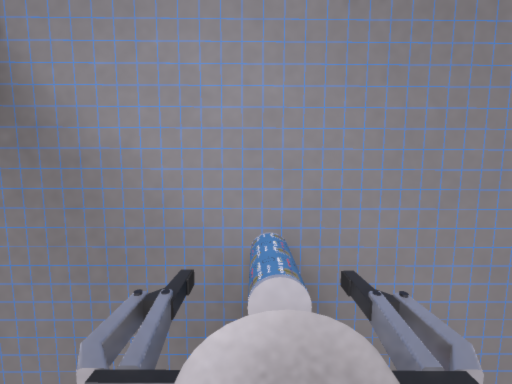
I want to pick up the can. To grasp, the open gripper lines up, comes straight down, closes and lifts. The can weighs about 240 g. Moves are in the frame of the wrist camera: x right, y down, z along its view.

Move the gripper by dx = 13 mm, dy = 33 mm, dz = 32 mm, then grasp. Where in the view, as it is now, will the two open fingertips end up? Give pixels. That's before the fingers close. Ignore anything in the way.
(219, 302) and (341, 303)

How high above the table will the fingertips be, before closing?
130 mm

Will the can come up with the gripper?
Yes

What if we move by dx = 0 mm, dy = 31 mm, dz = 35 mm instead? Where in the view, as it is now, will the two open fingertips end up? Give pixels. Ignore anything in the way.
(205, 299) and (325, 300)

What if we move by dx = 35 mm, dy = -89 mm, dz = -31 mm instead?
(242, 140) and (421, 142)

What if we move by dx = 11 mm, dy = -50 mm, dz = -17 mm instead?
(205, 206) and (367, 208)

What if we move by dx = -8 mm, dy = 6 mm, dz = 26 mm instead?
(193, 272) and (319, 273)

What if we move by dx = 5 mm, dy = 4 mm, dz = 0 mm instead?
(202, 283) and (348, 284)

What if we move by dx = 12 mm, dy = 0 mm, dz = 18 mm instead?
(216, 268) and (347, 269)

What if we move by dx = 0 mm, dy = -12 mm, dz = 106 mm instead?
(218, 233) and (307, 234)

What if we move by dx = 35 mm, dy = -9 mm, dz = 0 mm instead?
(244, 264) and (390, 265)
